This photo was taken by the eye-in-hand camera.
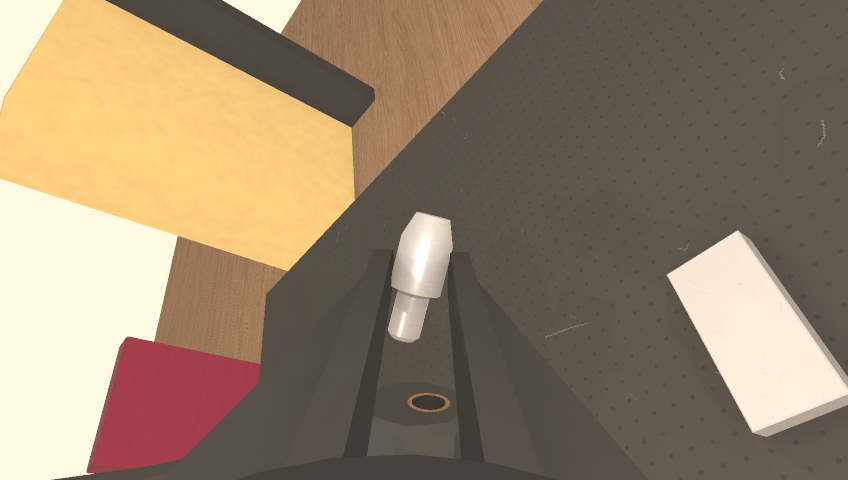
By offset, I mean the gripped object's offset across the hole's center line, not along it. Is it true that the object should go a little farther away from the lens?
No
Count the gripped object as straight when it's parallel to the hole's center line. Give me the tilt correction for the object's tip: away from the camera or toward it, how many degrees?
Away from the camera, 3°
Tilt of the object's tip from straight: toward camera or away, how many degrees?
Toward, 3°
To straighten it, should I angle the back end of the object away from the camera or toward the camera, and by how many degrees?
Toward the camera, 3 degrees
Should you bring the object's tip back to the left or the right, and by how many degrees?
The right, 12°
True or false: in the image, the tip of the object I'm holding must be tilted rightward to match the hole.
True
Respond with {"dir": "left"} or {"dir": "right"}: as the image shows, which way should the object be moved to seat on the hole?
{"dir": "right"}
